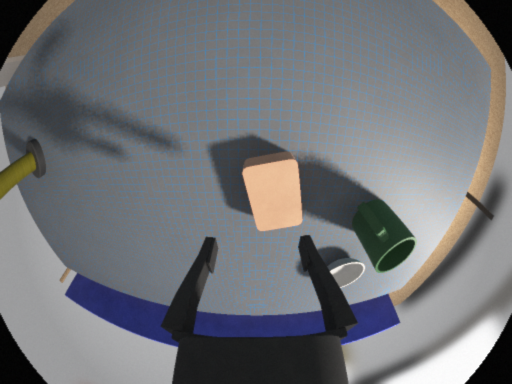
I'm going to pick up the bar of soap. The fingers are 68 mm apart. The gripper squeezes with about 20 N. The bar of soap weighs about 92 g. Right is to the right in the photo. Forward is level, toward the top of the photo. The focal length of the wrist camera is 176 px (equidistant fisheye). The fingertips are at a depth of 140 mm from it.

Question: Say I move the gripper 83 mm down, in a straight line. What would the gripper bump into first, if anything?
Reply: The bar of soap

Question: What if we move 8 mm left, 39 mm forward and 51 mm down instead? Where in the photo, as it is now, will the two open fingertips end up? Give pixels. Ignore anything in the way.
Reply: [213, 173] and [285, 172]

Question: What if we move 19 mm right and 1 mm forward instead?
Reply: [239, 242] and [320, 238]

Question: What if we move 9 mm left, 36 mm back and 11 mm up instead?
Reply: [211, 275] and [284, 275]
